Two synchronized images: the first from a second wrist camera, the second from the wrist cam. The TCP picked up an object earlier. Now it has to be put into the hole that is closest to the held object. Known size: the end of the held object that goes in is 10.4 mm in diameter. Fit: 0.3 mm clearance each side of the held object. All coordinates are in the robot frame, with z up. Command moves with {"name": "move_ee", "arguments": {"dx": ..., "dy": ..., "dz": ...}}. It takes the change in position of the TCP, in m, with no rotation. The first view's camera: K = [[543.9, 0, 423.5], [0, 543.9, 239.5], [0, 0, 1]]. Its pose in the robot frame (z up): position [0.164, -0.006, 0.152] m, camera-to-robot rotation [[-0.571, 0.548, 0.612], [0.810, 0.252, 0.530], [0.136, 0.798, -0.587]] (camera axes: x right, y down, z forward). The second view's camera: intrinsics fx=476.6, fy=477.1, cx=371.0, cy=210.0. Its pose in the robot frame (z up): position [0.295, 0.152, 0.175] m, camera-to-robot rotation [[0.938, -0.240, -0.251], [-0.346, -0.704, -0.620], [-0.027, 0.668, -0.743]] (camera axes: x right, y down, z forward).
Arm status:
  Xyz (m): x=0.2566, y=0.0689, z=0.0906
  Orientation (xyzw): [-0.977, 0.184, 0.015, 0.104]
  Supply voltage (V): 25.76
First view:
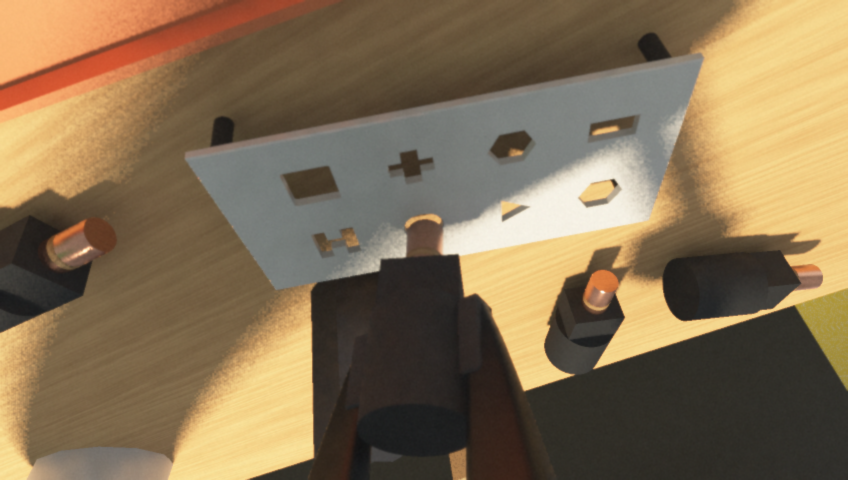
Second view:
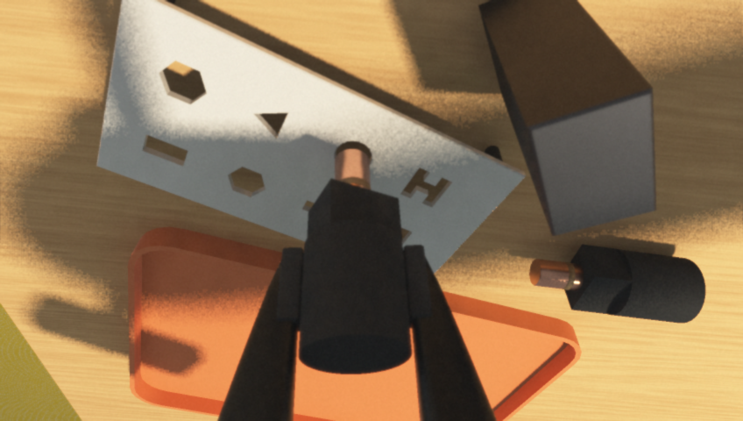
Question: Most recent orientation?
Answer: [-0.977, 0.184, 0.015, 0.104]

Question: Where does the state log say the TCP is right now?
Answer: x=0.2566, y=0.0689, z=0.0906

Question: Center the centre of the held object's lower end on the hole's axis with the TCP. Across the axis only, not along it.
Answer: {"name": "move_ee", "arguments": {"dx": 0.0003, "dy": -0.0001, "dz": 0.0000}}
